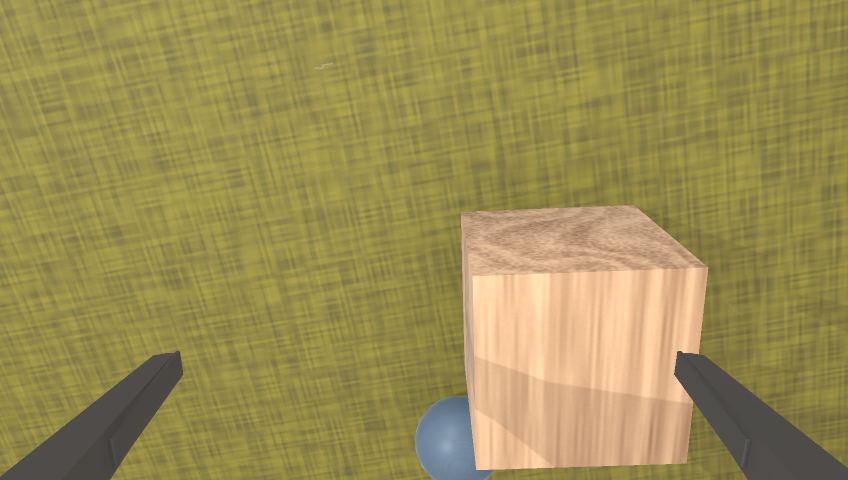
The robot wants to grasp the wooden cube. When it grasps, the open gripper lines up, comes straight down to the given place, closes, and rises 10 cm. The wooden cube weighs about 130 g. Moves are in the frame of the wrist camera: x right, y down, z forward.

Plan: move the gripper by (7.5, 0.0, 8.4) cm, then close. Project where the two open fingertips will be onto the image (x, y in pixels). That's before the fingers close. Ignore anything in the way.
(513, 312) and (800, 312)

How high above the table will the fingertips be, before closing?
2.5 cm

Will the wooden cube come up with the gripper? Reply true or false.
false

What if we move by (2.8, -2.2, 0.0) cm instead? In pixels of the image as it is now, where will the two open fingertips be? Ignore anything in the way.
(328, 244) and (822, 243)

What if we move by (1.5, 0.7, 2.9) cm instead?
(291, 368) and (688, 368)
